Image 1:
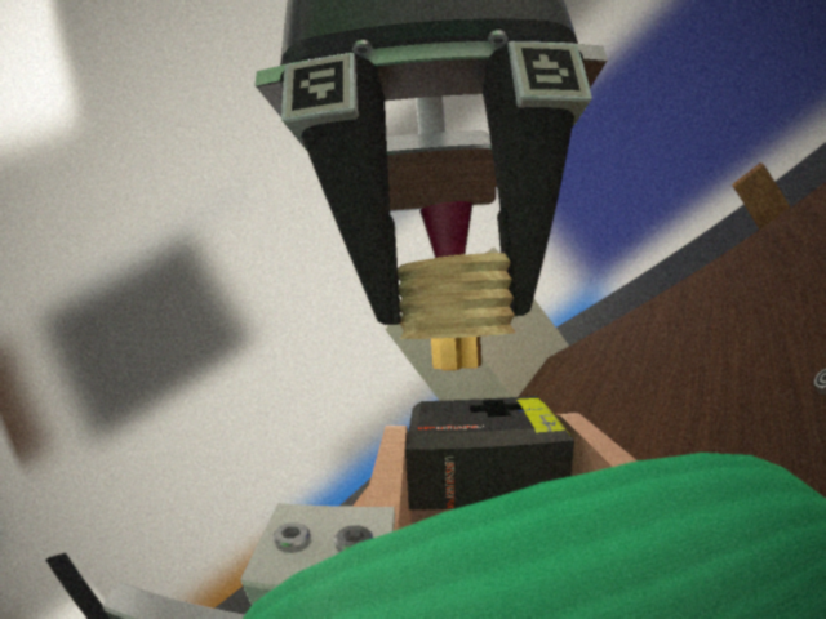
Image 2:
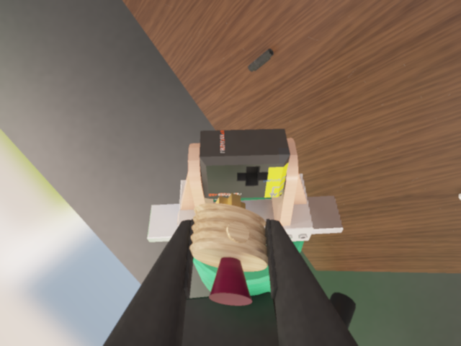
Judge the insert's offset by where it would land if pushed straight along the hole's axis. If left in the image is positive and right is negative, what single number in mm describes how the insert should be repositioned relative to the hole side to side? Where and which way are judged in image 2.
-9.5 mm
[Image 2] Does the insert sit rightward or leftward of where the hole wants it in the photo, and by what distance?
Leftward, 9.5 mm
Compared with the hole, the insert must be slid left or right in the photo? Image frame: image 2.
Right
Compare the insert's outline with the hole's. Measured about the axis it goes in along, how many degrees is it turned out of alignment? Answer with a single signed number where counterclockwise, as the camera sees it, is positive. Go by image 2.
-22.4 degrees
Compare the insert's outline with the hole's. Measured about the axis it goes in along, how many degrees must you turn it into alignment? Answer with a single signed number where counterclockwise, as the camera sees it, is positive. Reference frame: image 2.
+22.4 degrees
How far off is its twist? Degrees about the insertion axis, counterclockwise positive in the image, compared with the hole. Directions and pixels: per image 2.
-22.4
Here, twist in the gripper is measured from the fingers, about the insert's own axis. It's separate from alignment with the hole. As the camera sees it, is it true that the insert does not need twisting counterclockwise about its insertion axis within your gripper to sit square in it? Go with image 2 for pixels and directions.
No
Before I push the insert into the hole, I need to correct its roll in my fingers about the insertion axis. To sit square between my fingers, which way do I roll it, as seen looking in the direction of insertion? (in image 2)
Counterclockwise
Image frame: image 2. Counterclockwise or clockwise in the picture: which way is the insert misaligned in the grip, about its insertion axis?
clockwise
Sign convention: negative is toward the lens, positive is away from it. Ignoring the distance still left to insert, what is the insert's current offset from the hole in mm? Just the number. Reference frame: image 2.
1.1
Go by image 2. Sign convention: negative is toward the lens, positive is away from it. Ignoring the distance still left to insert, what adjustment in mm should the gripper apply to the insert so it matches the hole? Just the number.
-1.1
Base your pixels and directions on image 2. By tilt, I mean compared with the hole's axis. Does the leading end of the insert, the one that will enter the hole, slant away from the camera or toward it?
away
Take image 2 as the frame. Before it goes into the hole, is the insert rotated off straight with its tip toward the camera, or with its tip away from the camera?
It's rotated with its tip away from the camera.
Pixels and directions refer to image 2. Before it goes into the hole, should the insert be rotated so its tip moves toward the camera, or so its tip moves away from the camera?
It should be rotated so its tip moves toward the camera.
